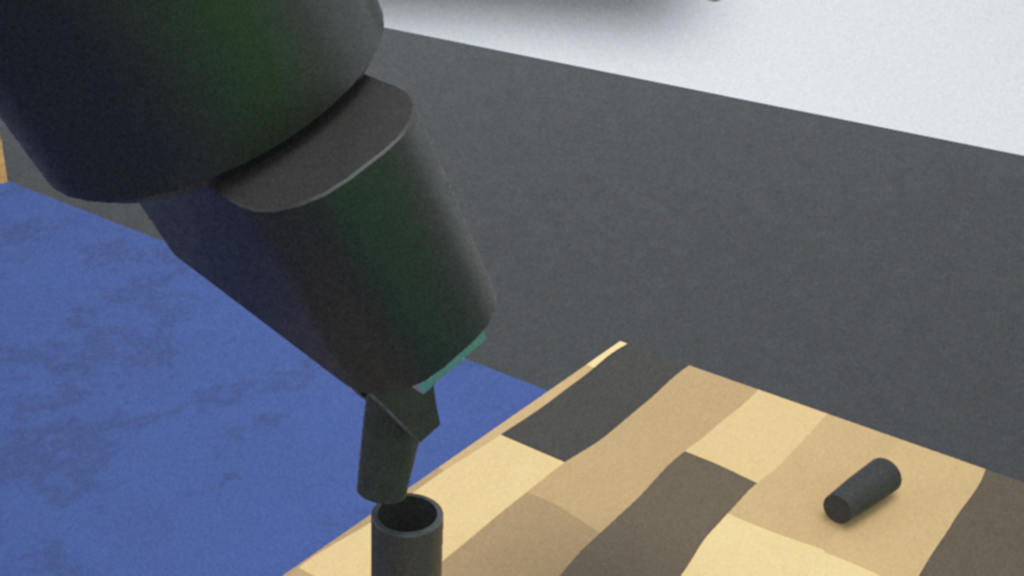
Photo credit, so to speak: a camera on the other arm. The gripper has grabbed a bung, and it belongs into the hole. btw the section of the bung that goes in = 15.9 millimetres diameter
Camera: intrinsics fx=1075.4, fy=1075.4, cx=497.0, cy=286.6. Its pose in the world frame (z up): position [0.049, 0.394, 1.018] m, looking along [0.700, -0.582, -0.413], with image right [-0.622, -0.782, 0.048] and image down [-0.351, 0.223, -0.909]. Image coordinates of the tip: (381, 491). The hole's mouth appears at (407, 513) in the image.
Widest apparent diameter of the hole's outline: 60 px
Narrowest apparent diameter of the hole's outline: 36 px
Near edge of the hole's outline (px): (407, 532)
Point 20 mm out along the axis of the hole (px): (408, 451)
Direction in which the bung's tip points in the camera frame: [-0.18, 0.94, 0.28]
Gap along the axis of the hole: 0.0075 m
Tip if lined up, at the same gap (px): (407, 490)
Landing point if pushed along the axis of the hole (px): (381, 514)
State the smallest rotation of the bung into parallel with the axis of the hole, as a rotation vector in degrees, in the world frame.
[-11, -1, 0]
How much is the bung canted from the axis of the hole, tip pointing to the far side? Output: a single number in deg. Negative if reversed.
-7
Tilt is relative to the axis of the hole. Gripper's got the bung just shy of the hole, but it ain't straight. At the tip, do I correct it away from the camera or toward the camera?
Away
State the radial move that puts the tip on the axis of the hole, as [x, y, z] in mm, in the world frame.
[-3.7, -6.0, 0.0]
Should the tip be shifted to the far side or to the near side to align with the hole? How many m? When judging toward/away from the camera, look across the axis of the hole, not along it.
0.0003 m to the far side
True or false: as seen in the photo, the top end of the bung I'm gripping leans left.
False
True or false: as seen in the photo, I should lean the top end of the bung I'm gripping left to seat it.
True
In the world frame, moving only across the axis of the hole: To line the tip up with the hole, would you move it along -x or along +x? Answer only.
-x
